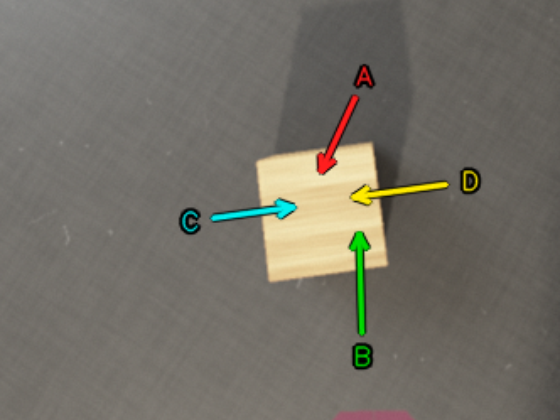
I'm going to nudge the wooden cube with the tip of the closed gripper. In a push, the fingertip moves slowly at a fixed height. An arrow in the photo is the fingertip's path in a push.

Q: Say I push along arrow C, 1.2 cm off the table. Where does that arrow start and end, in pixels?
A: From [213, 217] to [292, 207]

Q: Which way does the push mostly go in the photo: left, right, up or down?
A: right

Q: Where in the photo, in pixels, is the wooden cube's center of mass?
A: [325, 205]

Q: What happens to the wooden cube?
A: It slides along with almost no turn.
